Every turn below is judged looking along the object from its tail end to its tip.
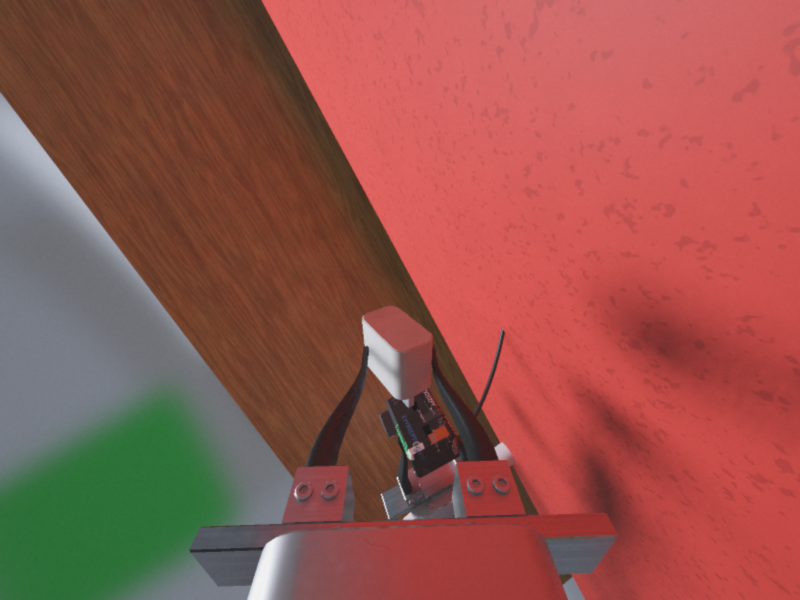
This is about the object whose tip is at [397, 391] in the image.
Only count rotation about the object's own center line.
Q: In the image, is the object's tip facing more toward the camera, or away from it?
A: away

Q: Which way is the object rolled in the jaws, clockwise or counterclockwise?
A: counterclockwise

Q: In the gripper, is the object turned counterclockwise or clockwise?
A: counterclockwise
